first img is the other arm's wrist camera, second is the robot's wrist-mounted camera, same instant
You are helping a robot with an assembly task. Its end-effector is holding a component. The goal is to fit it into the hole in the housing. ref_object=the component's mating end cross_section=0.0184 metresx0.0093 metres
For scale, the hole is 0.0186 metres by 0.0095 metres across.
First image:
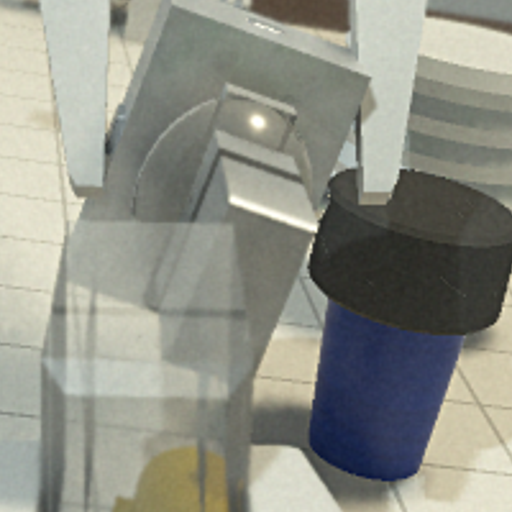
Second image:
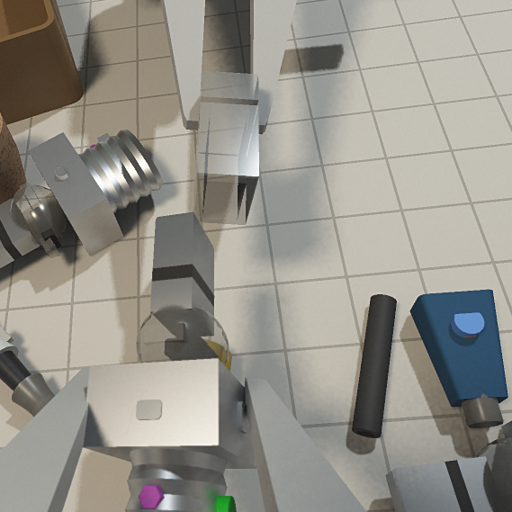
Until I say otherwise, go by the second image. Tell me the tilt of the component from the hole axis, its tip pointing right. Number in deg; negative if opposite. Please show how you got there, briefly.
Tip at [186, 232]
50 mm back along its center line: [180, 447]
If it were straight, that would be at [173, 447]
The difference has a component of 6.7 px right
At about 4.89 px/mm, that's 6.7 / 4.89 = 1.4 mm
Its rear end leans asin(1.4 / 50) = 2° that way, so its tip points left
So: -2
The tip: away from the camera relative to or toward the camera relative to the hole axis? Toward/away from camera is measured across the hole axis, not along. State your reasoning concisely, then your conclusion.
The second image: tip at [186, 232], hole at [223, 201]
The first image: tip at [240, 296], hole at [147, 346]
Let g be the gap along the axis, d the offset away from the second image's camera, and s the offset to the right in the second image
s ≈ -8.8 mm
In the second image it looks 7.6 mm out along the axis: 0.86 g + 0.51 d + 0.02 s = 7.6
In the first image it looks 5.0 mm out along the axis: 0.37 g - 0.93 d + 0.04 s = 5.0
Solving: g = 10.1 mm, d = -1.7 mm
So: Toward
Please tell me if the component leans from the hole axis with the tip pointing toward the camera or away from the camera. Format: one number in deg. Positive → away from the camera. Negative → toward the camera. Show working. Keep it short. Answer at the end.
Tip at [186, 232]
50 mm back along its center line: [180, 447]
If it were straight, that would be at [173, 447]
The difference has a component of 0.6 px toward the camera
At about 0.57 px/mm, that's 0.6 / 0.57 = 1.1 mm
Its rear end leans asin(1.1 / 50) = 1° that way, so its tip points away from the camera
So: 1
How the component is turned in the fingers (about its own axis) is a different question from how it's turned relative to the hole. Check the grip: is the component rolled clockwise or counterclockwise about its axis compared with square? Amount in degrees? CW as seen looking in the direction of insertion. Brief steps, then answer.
Across its tip, its midline runs from [169, 234] to [203, 229]
Square in the fingers, that would run from [168, 231] to [204, 232]
So it's rolled about 19° counterclockwise
So: 19 deg counterclockwise
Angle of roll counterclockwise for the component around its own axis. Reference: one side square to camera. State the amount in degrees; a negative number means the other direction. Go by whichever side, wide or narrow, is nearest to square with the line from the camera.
18
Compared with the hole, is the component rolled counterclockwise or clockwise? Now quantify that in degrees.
19 deg counterclockwise
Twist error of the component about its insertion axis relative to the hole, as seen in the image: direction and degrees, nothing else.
counterclockwise 19°
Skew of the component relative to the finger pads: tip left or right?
Left
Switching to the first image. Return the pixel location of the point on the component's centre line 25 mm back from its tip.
[223, 214]
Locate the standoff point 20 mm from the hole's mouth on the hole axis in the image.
[149, 273]
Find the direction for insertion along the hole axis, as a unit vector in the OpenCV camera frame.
[-0.02, 0.20, -0.98]
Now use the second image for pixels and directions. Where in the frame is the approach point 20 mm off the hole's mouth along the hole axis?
[221, 273]
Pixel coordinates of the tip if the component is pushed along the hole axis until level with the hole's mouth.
[188, 197]
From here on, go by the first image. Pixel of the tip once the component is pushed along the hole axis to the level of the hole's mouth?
[245, 335]
